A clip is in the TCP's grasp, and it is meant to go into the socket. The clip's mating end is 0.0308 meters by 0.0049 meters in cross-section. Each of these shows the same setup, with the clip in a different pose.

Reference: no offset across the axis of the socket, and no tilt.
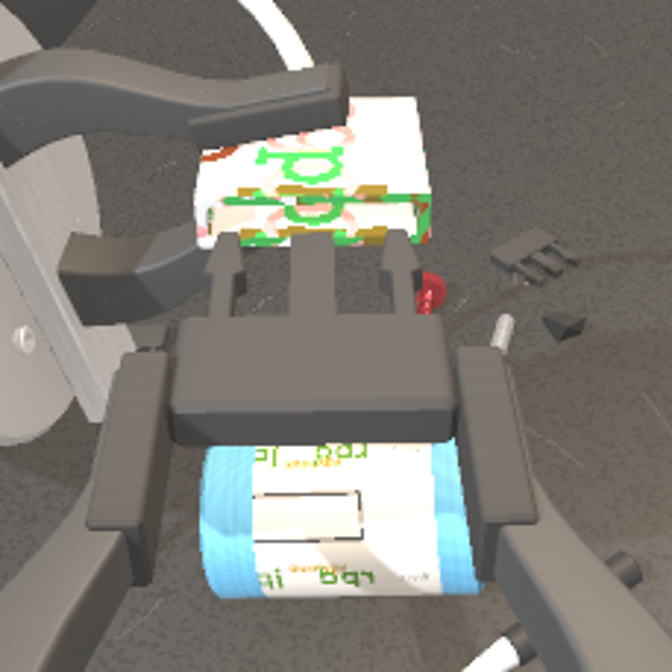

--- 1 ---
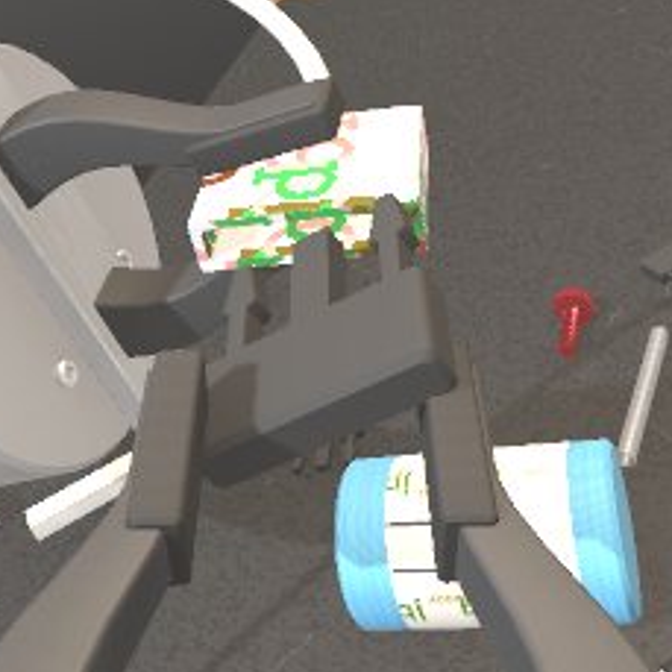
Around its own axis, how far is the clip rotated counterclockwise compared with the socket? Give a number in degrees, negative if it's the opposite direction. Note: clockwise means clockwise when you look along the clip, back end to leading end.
22

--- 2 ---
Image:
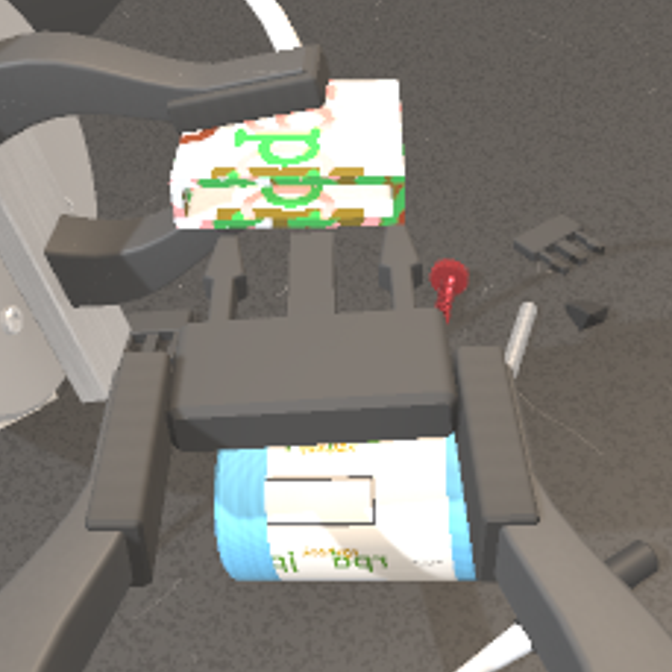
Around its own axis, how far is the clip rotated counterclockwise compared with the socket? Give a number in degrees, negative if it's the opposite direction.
2

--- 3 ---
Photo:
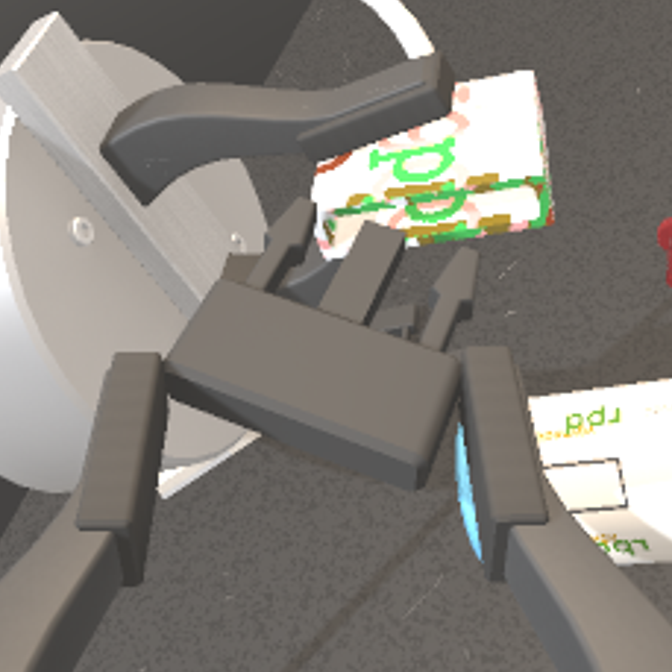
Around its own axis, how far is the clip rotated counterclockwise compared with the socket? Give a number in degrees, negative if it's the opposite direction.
-20
